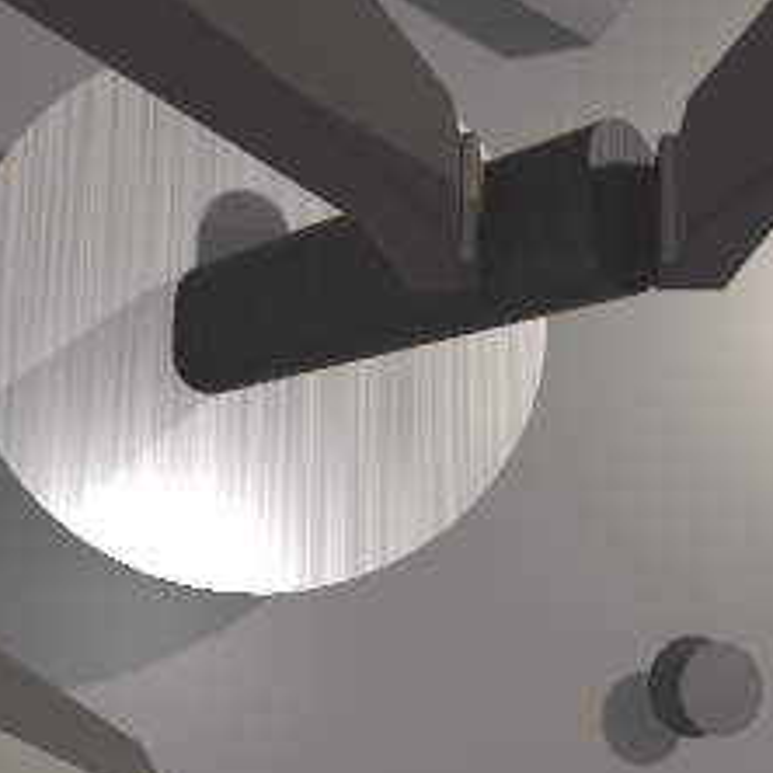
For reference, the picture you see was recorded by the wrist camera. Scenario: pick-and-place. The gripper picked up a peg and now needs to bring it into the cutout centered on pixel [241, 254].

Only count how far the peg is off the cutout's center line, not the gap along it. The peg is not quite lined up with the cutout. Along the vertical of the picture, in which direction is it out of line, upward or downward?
Downward

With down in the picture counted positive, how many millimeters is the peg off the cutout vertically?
16.0 mm

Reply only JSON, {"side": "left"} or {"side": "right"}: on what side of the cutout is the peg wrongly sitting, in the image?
{"side": "left"}

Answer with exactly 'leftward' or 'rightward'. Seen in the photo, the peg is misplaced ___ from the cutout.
leftward

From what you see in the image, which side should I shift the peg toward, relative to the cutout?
The right

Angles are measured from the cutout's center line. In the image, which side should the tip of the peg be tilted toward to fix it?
Right

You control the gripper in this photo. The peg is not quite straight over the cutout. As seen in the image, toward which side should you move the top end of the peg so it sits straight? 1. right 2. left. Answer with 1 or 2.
2
